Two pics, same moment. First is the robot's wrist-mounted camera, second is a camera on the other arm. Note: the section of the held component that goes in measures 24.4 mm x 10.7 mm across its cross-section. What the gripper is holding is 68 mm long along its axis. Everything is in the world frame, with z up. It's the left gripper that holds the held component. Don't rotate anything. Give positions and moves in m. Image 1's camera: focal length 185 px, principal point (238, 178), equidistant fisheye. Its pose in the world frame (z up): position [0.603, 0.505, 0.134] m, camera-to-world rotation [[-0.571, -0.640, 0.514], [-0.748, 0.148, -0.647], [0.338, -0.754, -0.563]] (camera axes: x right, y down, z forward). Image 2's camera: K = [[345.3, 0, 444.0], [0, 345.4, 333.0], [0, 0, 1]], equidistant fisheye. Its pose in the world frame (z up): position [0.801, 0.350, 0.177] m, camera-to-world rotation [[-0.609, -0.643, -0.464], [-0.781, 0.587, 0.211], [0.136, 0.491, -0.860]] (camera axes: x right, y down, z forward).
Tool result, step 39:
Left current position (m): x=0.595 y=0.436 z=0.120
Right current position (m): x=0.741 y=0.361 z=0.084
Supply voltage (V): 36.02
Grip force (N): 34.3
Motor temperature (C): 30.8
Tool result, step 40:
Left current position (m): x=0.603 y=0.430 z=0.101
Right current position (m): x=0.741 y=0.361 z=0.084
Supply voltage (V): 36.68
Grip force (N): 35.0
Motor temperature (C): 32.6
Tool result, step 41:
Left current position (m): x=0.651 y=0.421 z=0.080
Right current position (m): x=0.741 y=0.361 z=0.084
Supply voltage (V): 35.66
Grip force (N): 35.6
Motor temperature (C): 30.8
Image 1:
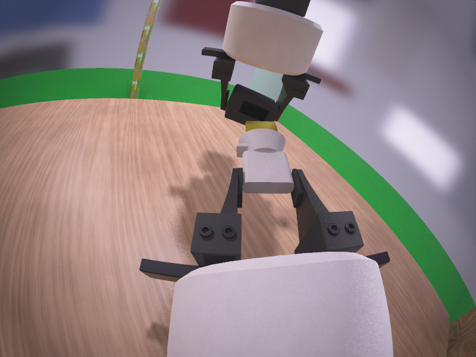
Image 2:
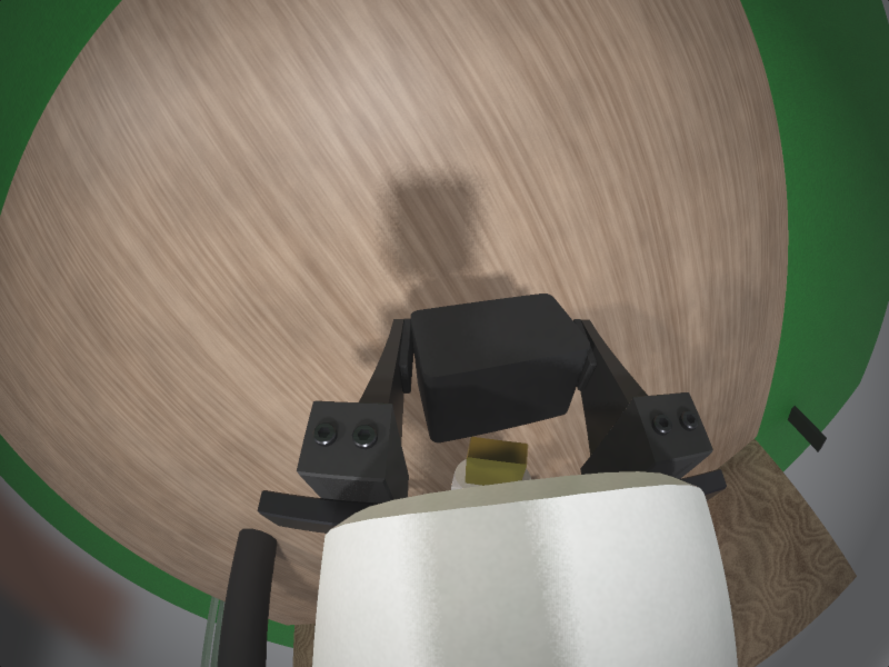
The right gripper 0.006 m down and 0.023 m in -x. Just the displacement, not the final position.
x=-0.023 y=0.000 z=-0.006

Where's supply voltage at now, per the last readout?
35.66 V

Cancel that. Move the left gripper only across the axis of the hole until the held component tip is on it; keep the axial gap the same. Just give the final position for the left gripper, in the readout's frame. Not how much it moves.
x=0.653 y=0.423 z=0.079
